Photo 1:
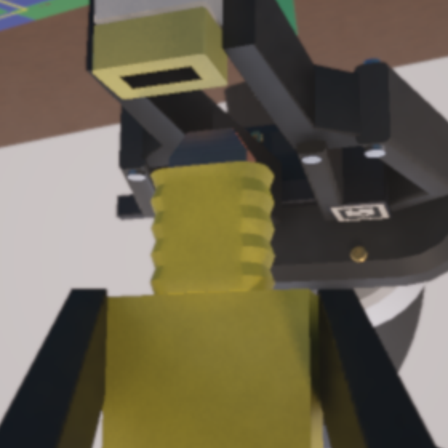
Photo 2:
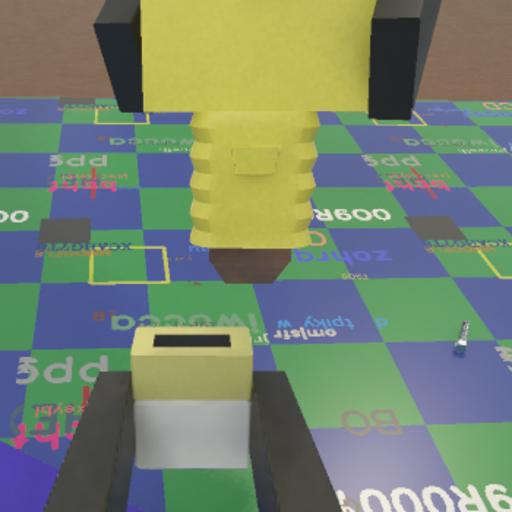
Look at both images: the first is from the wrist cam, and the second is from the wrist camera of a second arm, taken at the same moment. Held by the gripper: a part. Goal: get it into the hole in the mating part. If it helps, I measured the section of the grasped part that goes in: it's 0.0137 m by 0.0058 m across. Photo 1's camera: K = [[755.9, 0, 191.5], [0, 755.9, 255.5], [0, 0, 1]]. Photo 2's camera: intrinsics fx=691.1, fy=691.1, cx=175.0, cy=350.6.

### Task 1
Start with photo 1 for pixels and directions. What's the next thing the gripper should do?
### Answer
Move the part 9.3 mm left and 3.2 mm away from the camera. Then slide it straight in.

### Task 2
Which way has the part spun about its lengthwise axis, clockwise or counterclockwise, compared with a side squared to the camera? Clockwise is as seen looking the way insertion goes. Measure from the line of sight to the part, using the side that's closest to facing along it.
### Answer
Counterclockwise

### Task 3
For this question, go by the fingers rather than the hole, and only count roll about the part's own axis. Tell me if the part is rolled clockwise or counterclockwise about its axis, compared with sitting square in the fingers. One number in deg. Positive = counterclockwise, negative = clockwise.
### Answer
+17

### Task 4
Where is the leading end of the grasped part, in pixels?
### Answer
(212, 133)

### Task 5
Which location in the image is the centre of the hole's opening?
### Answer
(160, 78)

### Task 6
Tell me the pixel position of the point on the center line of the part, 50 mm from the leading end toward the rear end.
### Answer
(211, 428)

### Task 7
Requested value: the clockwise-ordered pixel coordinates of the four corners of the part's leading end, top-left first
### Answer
(187, 132), (232, 127), (237, 134), (193, 138)

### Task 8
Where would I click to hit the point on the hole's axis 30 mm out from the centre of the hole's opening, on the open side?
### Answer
(157, 240)

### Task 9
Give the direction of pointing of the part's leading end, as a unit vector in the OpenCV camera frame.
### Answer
[0.01, -0.98, 0.18]

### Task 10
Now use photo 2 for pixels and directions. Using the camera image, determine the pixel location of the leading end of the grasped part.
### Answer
(248, 280)

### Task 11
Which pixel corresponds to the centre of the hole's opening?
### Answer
(192, 340)

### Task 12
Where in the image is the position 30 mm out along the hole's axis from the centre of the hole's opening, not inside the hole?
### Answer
(191, 172)

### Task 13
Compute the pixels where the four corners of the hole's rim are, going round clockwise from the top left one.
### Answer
(154, 334), (229, 334), (231, 347), (152, 347)

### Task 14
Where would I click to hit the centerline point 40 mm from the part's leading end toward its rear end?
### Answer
(257, 27)

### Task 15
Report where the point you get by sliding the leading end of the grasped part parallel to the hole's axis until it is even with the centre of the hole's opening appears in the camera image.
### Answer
(246, 341)

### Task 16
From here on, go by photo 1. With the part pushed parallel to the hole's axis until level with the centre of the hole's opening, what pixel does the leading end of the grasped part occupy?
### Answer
(213, 71)
